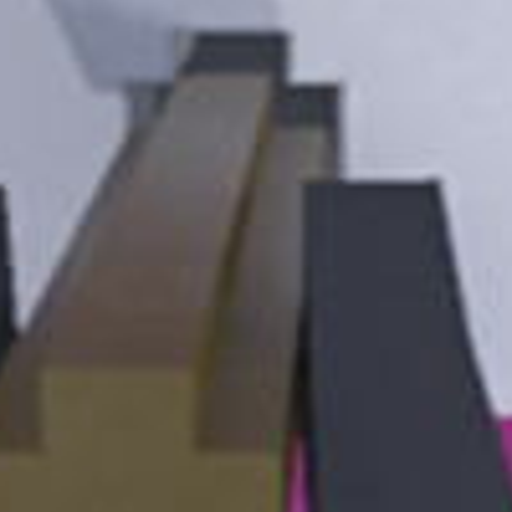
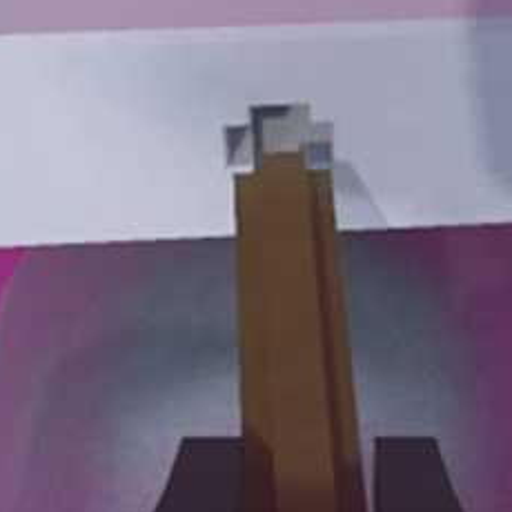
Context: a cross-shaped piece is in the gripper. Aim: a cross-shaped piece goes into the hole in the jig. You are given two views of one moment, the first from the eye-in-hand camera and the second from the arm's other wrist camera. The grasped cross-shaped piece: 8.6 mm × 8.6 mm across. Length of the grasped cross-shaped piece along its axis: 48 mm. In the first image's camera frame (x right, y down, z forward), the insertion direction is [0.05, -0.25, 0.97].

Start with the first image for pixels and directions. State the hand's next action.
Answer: It's lined up and straight, so guide it straight in.
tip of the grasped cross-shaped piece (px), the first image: (227, 173)
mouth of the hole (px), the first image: (231, 139)
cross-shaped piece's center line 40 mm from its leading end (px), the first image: (147, 434)
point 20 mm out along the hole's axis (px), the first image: (201, 235)
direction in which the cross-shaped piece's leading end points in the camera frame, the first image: [0.05, -0.25, 0.97]
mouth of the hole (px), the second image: (280, 147)
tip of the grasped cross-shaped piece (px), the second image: (282, 186)
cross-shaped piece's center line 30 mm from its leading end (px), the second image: (302, 483)
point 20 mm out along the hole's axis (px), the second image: (292, 318)
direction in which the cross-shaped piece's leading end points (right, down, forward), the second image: [-0.08, -0.74, 0.66]
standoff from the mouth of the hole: 5.5 mm
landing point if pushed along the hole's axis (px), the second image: (279, 143)
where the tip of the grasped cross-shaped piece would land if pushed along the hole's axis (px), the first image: (234, 149)
